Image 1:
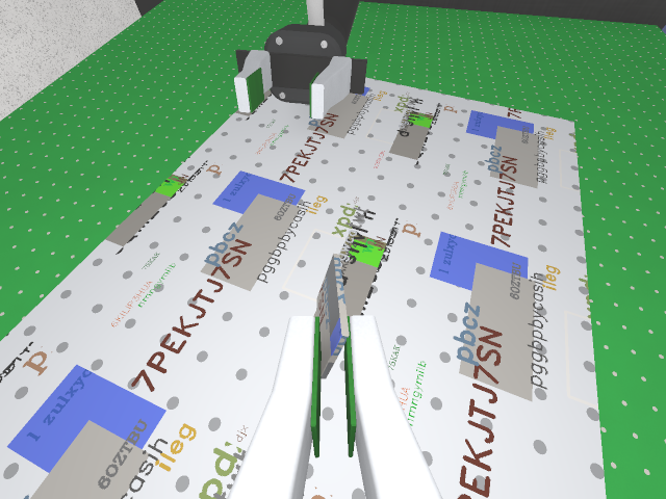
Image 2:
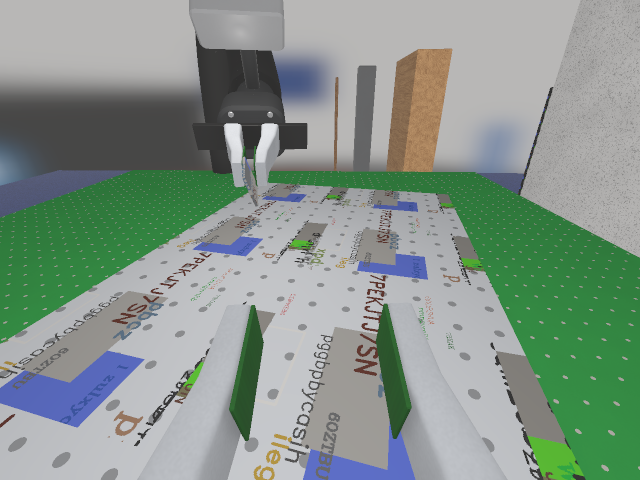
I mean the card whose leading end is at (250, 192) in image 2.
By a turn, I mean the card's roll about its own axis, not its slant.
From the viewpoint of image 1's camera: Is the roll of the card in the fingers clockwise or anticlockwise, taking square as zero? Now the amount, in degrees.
16° clockwise
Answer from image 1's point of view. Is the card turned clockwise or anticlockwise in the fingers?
clockwise
